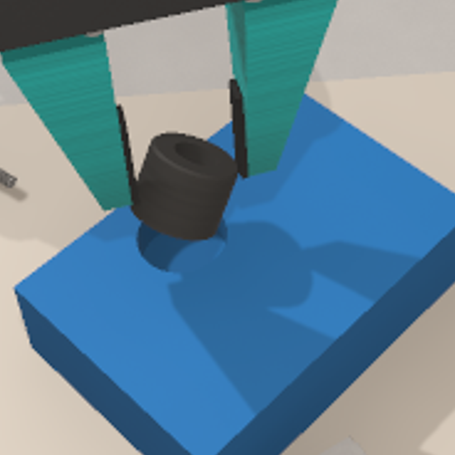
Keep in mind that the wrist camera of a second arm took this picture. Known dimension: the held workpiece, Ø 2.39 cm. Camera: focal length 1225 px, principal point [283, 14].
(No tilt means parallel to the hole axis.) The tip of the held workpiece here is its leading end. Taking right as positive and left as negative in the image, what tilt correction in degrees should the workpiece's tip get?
26.0°

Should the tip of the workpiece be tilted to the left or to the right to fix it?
The tip should be tilted to the right.

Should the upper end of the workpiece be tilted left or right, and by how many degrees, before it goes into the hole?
Left, 26.0 degrees

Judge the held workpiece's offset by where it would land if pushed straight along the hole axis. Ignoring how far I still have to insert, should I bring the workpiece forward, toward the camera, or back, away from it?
I should bring it back.

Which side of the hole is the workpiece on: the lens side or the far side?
the lens side

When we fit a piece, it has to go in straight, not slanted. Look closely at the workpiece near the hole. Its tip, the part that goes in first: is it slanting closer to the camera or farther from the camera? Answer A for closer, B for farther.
A

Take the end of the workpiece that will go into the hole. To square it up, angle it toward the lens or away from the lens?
Away from the lens

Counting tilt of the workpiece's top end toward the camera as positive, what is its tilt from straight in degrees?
-22.9°

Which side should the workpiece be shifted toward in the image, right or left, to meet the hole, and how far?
Right, 2 mm
